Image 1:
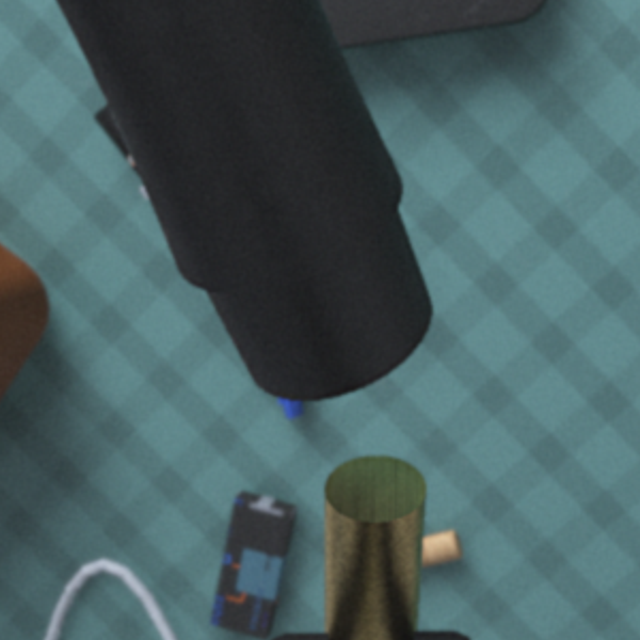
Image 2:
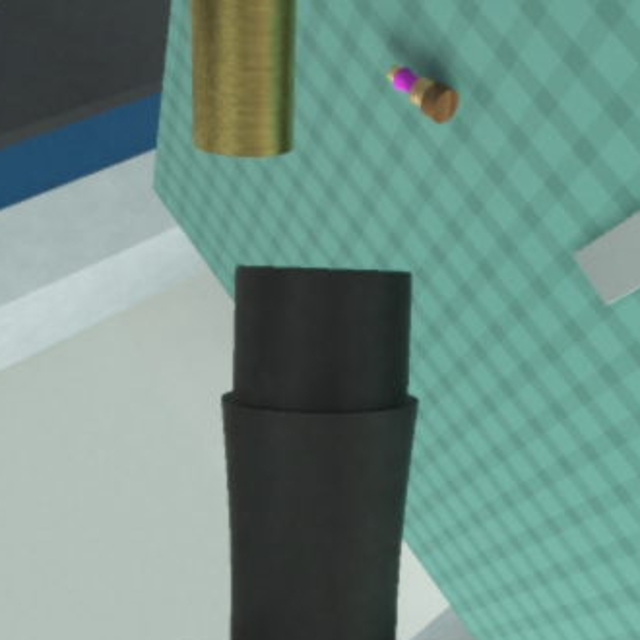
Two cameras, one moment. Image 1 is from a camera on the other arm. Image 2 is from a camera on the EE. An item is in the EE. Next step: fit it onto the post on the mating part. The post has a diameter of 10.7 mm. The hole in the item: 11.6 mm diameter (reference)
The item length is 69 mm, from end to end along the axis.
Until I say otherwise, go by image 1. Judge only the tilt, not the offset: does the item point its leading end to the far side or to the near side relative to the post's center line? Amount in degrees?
Far side, 8 degrees
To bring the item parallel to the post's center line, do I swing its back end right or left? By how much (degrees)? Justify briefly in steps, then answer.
Leading end at (341, 333)
30 mm back along its center line: (229, 81)
If it were straight, that would be at (344, 54)
The difference has a component of 111.7 px left
At about 11.28 px/mm, that's 111.7 / 11.28 = 9.9 mm
Its back end leans asin(9.9 / 30) = 19° that way, so its leading end points right
=> Right, 19 degrees
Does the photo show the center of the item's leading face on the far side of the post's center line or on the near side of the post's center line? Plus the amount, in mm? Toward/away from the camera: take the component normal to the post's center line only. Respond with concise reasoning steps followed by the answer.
Image 1: leading end at (341, 333), post at (375, 487)
Image 2: leading end at (325, 268), post at (244, 145)
Let g be the gap along the axis, d the offset away from image 1's camera, and s the offset to the right in image 1
s ≈ -4.0 mm
In image 1 it looks 15.9 mm out along the axis: 0.77 g + 0.64 d + 0.02 s = 15.9
In image 2 it looks 9.2 mm across the axis (right is positive): 0.96 d - 0.29 s = 9.2
Solving: g = 13.8 mm, d = 8.4 mm
=> Far side, 8.4 mm
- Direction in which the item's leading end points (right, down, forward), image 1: [0.24, 0.79, 0.57]
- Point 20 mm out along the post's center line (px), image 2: (244, 312)
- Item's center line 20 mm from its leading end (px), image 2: (320, 437)
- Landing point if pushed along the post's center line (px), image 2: (329, 151)
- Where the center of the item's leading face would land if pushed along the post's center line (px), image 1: (339, 438)
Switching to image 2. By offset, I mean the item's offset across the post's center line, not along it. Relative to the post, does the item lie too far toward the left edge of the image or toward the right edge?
It lies too far toward the right edge.
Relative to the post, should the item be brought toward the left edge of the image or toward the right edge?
It should be brought toward the left edge.
